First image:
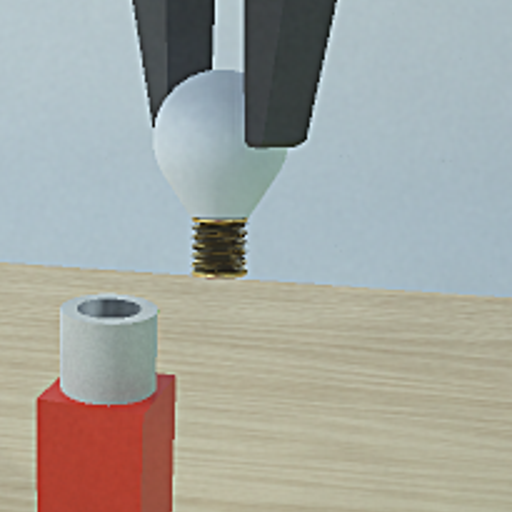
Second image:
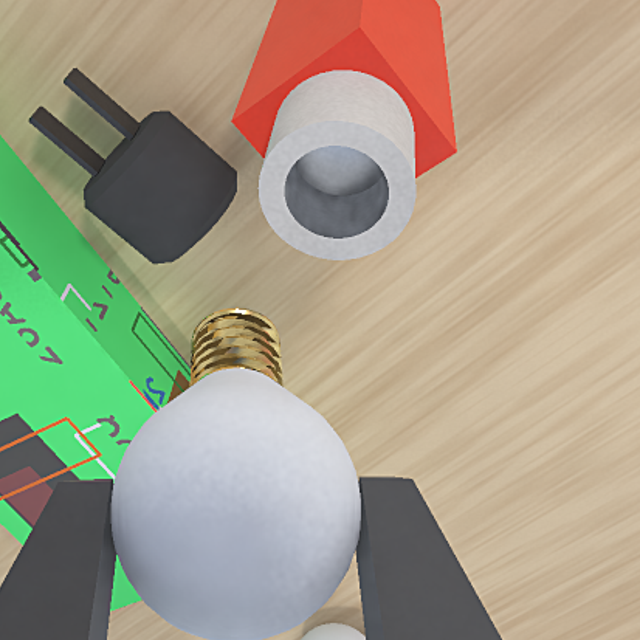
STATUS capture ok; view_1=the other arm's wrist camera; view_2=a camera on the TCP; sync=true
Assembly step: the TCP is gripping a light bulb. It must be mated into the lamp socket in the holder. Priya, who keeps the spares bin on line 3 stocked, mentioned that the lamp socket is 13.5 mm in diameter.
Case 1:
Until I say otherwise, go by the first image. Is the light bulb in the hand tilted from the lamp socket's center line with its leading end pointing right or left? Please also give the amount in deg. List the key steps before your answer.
Leading end at (218, 275)
30 mm back along its center line: (221, 126)
If it were straight, that would be at (225, 128)
The difference has a component of 3.5 px left
At about 5.05 px/mm, that's 3.5 / 5.05 = 0.7 mm
Its back end leans asin(0.7 / 30) = 1° that way, so its leading end points right
Final answer: right, 1 degree
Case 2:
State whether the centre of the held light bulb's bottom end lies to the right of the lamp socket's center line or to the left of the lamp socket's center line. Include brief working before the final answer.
Leading end at (218, 275), lamp socket at (109, 308)
Gap along the axis ≈ 7.8 mm
Pushed straight in, it lands at (217, 311)
Its miss has a component of 108.1 px right
Scale that way ≈ 4.83 px/mm
Offset = 108.1 / 4.83 = 22.4 mm
Final answer: right
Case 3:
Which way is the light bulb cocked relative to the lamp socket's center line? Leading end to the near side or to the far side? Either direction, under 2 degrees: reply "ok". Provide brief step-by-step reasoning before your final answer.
If it were straight, the light bulb would be seen about 74° from end-on
It's seen about 83° from end-on
Its back end leans 83 - 74 = 9° to the far side, so its leading end points to the near side
Final answer: near side
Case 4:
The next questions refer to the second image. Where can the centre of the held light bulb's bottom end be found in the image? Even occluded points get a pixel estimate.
(236, 340)
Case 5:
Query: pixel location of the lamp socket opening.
(336, 193)
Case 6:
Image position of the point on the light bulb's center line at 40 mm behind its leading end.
(236, 607)
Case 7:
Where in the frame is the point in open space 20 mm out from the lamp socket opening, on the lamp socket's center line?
(325, 277)
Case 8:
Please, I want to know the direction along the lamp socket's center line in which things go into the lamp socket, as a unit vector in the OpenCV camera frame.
[0.12, -0.51, 0.85]
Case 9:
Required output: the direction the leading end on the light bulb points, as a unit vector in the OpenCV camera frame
[-0.03, -0.57, 0.82]
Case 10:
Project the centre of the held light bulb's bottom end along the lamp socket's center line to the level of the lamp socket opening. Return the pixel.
(244, 306)
